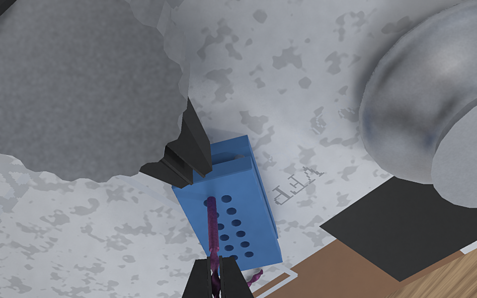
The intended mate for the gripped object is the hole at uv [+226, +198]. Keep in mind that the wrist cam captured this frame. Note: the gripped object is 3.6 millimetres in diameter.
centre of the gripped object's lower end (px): (211, 199)
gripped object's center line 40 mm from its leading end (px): (216, 284)
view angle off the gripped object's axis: 42°
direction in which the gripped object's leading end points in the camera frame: [-0.09, -0.56, 0.82]
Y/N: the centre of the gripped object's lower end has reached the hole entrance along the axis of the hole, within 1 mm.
yes
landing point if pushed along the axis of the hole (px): (211, 198)
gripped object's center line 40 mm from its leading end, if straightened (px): (211, 288)
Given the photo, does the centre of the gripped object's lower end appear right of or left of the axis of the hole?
left
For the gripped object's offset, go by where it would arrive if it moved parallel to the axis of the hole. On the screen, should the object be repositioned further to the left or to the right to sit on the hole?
It should be repositioned further to the right.
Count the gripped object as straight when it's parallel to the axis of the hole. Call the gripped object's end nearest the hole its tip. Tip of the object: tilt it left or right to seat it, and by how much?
Right by 2°
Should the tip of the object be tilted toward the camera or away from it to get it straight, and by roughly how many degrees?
Toward the camera, 3°
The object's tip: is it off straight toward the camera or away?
Away, by 3°.
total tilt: 3°
